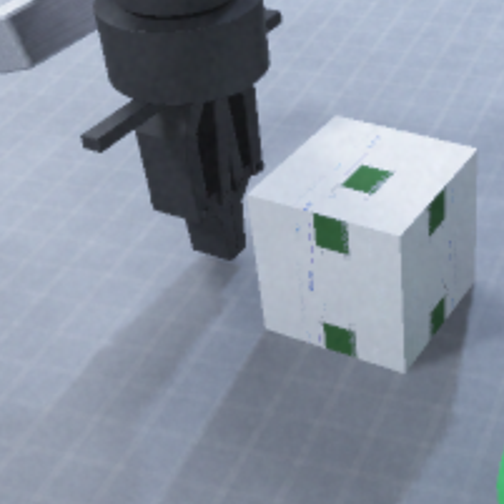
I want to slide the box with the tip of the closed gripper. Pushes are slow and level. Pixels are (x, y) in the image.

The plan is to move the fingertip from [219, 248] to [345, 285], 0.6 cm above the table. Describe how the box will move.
It slides along with almost no turn.

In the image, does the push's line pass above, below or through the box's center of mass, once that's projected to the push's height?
Through it

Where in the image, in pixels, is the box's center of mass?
[369, 240]

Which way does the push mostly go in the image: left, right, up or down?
right
